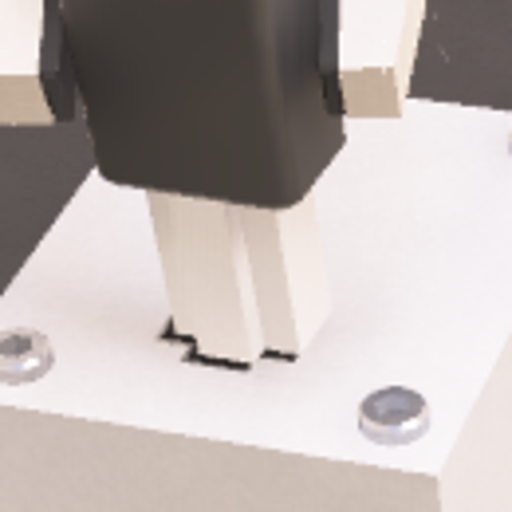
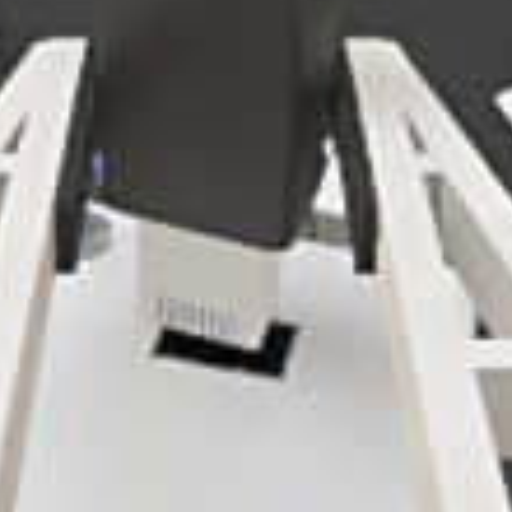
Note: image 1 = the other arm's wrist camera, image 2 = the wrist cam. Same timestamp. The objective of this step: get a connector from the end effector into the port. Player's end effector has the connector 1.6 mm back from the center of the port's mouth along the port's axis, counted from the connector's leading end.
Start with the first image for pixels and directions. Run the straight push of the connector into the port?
Not yet. Twist the connector 4 degrees counterclockwise, as seen from its back end. Move the connector 1.3 mm left and 2.5 mm farther from the camera. Then push it straight in.
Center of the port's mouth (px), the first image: (239, 325)
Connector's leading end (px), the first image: (254, 324)
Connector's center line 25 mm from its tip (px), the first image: (201, 45)
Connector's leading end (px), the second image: (208, 312)
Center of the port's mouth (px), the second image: (226, 340)
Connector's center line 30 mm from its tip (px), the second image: (217, 60)
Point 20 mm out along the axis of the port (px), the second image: (227, 178)
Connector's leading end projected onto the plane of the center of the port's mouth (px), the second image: (208, 324)
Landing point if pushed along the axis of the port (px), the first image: (257, 340)
